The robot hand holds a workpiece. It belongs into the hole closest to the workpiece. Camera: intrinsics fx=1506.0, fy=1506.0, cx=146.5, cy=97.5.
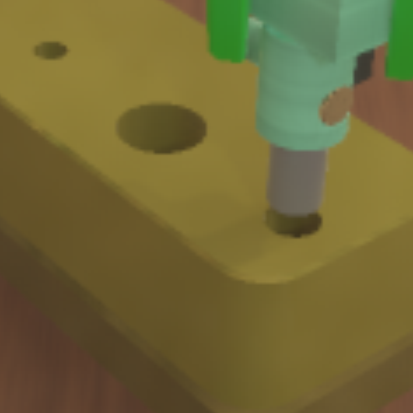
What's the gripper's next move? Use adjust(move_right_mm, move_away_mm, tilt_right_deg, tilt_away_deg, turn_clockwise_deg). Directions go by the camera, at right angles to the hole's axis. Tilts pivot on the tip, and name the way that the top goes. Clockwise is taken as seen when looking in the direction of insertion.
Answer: adjust(0.0, 0.0, 0, 0, 0)

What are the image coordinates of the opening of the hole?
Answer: (292, 219)

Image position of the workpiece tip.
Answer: (294, 199)

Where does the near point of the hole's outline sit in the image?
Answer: (291, 237)

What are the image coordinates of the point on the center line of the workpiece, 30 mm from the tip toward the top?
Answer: (311, 12)

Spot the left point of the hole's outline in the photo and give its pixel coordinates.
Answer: (263, 216)

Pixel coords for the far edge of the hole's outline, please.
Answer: (294, 202)

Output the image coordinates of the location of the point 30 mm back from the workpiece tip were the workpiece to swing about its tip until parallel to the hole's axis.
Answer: (310, 12)

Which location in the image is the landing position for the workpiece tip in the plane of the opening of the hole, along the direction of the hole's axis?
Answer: (292, 219)
